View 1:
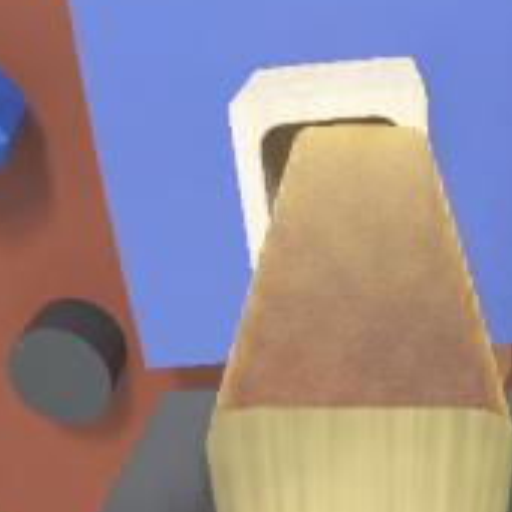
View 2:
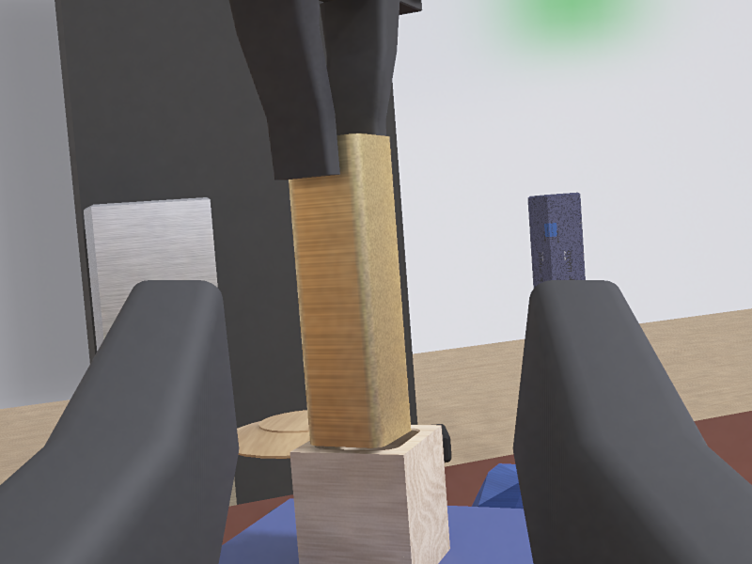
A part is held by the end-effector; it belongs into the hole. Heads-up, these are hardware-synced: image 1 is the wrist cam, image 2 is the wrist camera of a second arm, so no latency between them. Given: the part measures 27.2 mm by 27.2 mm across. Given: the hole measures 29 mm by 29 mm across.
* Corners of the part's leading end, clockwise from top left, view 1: (292, 126), (429, 126), (425, 250), (297, 250)
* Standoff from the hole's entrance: 0.002 m
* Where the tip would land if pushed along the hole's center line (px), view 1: (361, 186)
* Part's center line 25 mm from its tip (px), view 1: (361, 234)
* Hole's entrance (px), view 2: (368, 438)
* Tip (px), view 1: (361, 189)
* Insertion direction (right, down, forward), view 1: [0.00, -0.55, 0.83]
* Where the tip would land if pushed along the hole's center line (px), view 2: (361, 442)
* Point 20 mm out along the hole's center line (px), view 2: (363, 379)
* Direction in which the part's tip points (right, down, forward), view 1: [0.00, -0.55, 0.83]
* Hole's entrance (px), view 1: (334, 188)
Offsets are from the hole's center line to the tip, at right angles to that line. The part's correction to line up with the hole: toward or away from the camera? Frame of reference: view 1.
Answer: Away
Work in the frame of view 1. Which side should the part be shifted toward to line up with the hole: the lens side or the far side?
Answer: the far side
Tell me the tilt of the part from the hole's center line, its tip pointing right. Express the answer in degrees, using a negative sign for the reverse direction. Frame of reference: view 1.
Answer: 0
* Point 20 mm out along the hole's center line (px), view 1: (331, 222)
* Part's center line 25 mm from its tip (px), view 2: (355, 362)
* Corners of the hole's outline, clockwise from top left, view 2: (310, 448), (345, 427), (422, 428), (393, 450)
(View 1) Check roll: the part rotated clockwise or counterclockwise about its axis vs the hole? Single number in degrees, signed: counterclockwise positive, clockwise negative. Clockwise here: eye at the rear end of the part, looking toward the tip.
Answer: -4
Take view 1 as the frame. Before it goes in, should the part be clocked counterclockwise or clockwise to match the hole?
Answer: counterclockwise
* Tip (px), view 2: (361, 436)
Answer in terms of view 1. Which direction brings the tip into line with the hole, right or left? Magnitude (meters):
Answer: 0.005 m left
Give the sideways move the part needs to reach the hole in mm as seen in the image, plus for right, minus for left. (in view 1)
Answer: -5 mm
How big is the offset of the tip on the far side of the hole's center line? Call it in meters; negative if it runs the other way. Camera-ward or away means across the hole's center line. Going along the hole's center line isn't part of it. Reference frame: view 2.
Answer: -0.005
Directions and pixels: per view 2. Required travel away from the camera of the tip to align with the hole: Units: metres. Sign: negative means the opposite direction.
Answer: 0.005
